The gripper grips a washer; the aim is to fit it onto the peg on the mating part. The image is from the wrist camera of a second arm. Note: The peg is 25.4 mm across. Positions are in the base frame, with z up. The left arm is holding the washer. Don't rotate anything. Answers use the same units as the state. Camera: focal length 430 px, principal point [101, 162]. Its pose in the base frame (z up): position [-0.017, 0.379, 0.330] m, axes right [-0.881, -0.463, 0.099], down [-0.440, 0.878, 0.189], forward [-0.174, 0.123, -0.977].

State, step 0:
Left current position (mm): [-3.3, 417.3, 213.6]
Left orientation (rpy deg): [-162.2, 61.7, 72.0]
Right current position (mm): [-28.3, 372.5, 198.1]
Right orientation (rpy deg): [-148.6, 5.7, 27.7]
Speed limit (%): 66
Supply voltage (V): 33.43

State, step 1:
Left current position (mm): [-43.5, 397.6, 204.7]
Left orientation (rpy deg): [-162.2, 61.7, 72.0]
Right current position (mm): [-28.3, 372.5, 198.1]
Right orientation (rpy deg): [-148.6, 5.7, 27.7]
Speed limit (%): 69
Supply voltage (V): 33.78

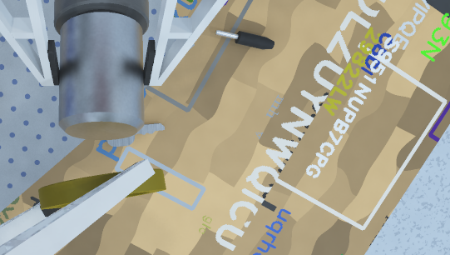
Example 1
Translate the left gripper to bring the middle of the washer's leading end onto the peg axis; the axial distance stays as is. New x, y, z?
[-42.6, 396.3, 208.7]

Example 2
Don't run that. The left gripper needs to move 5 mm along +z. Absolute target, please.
[-43.5, 397.6, 209.7]
